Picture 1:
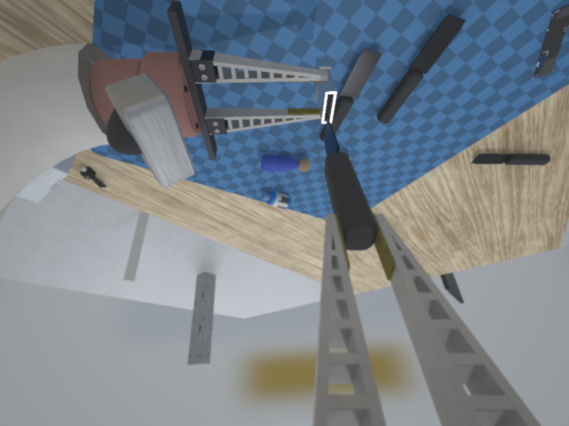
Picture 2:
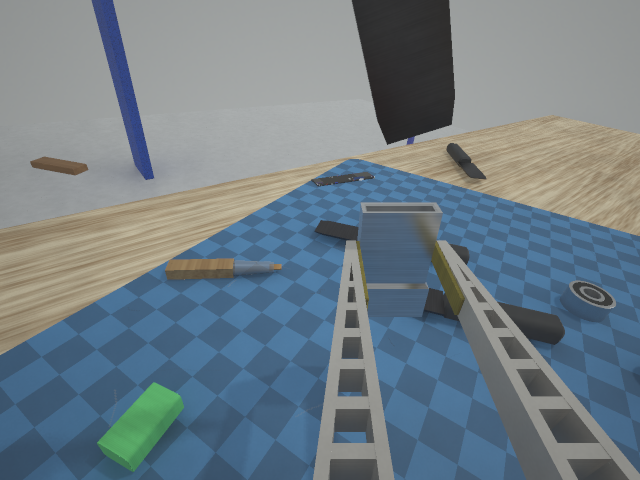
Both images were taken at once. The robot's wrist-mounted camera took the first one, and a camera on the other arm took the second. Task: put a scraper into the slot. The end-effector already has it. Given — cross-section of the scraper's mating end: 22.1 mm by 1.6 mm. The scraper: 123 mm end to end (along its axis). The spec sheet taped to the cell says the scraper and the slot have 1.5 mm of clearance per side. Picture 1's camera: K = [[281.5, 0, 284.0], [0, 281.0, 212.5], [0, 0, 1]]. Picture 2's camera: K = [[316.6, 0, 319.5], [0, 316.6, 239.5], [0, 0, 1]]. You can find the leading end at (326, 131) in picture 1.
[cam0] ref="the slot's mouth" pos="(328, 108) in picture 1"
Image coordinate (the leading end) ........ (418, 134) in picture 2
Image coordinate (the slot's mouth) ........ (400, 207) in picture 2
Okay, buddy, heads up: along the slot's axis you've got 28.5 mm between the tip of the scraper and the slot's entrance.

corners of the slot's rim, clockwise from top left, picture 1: (328, 94), (333, 94), (329, 121), (324, 121)
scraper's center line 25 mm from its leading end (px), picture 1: (330, 144)
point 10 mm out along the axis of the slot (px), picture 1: (330, 115)
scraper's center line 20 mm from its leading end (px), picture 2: (408, 64)
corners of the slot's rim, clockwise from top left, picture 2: (366, 204), (432, 204), (436, 210), (367, 210)
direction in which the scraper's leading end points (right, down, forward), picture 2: [0.31, 0.75, 0.58]
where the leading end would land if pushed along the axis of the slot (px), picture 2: (404, 216)
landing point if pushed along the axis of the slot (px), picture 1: (321, 108)
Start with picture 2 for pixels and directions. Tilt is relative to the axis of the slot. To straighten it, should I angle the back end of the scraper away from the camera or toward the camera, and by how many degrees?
Away from the camera, 9 degrees
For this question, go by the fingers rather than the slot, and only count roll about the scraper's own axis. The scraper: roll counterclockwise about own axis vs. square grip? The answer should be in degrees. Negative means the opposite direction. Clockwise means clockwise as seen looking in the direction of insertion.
0
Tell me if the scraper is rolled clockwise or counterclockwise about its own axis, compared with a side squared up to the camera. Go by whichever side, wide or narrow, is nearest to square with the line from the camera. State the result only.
counterclockwise
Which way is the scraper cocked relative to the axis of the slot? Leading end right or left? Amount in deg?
16° right
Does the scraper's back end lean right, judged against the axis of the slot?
no
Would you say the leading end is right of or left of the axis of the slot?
right
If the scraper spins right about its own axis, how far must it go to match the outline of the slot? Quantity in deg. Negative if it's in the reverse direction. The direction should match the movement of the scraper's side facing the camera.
0
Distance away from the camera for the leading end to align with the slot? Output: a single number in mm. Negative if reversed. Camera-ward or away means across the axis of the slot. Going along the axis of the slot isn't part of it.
6.0
